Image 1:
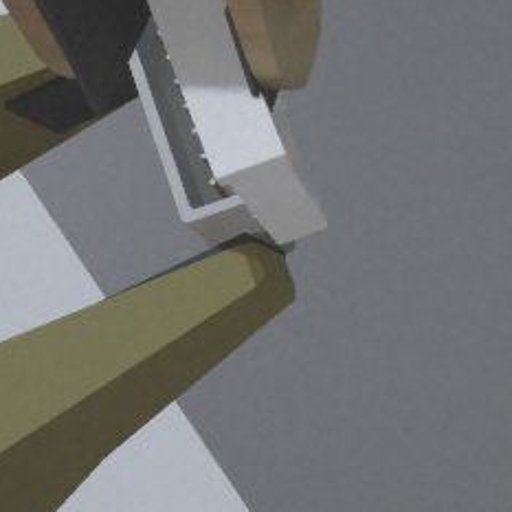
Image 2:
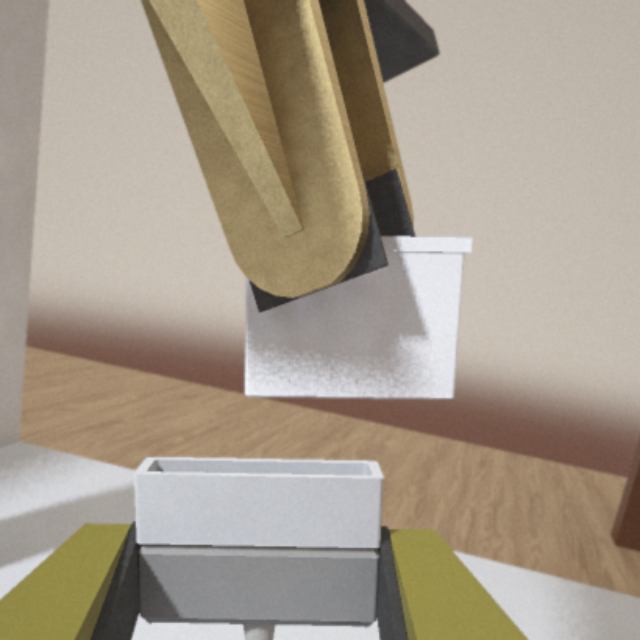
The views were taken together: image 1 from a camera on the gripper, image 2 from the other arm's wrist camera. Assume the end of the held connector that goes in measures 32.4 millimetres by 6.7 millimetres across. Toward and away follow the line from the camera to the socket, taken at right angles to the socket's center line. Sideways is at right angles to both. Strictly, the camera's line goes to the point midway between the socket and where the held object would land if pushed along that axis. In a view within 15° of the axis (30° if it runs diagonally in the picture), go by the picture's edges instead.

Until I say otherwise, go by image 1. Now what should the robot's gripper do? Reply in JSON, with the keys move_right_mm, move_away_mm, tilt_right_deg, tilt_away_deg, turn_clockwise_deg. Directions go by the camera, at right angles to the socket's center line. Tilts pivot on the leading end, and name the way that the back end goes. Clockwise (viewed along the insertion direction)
{"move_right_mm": -6.3, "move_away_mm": 15.4, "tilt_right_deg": 0, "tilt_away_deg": 0, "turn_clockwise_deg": 1}
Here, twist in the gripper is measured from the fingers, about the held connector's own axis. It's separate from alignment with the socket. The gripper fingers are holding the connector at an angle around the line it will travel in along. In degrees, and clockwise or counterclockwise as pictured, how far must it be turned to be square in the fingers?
26.4 degrees, clockwise
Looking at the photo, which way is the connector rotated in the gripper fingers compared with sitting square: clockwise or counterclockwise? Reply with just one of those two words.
counterclockwise
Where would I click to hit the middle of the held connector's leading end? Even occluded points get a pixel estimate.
[261, 129]
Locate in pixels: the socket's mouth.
[182, 100]
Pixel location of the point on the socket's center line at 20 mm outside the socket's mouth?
[121, 23]
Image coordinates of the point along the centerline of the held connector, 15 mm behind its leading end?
[224, 71]
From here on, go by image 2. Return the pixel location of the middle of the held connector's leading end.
[348, 394]
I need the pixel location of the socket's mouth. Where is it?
[260, 467]
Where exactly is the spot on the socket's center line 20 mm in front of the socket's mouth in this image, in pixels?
[261, 331]
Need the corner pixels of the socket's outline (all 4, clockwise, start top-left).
[154, 459], [368, 463], [372, 475], [145, 471]
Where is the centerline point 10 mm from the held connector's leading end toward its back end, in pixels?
[350, 331]
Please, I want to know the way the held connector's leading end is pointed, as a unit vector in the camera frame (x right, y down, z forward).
[-0.02, 0.97, 0.26]
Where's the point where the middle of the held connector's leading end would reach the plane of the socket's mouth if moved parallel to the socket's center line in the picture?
[346, 453]
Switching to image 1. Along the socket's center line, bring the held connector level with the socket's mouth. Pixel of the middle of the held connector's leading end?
[280, 159]
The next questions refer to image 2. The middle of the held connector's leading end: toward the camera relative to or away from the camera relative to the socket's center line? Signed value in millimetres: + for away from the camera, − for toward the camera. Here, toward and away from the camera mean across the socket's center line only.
9.9
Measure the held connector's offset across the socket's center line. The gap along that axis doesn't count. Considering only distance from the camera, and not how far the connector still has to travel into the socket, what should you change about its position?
Move it closer to the camera
